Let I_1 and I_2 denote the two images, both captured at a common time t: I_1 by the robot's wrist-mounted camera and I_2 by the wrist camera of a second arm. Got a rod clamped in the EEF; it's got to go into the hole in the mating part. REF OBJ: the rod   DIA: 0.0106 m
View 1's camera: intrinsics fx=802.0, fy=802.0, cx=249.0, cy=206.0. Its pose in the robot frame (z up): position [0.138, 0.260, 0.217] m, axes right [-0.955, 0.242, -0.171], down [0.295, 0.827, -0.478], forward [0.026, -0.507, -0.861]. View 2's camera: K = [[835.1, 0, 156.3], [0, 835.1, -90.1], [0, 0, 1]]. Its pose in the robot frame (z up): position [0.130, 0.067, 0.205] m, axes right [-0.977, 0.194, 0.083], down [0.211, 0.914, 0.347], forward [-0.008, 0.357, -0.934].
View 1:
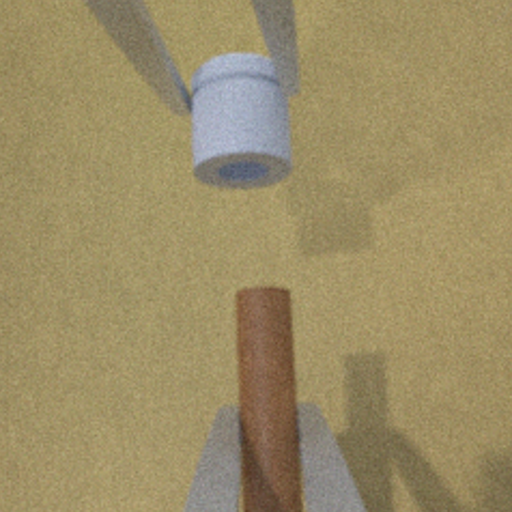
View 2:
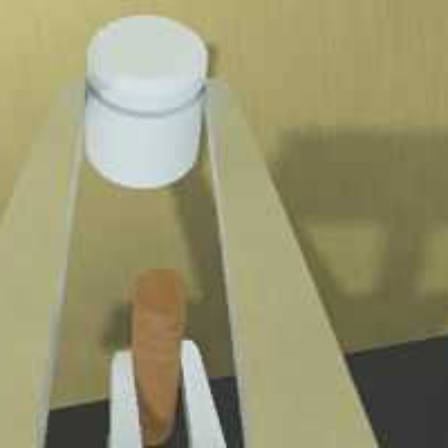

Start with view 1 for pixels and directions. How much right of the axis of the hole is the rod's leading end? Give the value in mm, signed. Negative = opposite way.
3

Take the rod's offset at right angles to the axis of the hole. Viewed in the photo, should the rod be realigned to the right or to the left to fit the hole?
Left

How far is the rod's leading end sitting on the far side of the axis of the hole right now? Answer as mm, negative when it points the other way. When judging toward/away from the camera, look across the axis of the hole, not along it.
-11

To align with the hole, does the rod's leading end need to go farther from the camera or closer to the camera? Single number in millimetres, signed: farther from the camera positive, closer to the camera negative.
11
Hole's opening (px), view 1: (242, 171)
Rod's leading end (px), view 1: (262, 293)
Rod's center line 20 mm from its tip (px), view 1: (267, 399)
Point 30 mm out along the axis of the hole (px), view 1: (248, 307)
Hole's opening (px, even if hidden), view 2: (142, 144)
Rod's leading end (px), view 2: (161, 290)
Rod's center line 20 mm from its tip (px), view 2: (156, 351)
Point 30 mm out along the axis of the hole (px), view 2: (135, 248)
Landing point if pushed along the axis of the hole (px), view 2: (170, 186)
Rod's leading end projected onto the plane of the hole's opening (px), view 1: (256, 150)
